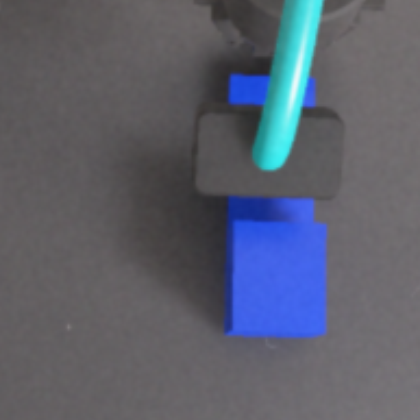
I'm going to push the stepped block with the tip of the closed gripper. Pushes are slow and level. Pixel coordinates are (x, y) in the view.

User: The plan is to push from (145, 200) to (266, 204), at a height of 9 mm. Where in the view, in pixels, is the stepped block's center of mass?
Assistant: (272, 244)

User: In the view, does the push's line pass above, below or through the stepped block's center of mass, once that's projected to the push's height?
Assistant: Above it

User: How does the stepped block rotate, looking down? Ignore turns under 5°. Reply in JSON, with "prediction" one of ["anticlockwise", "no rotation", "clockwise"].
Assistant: {"prediction": "clockwise"}
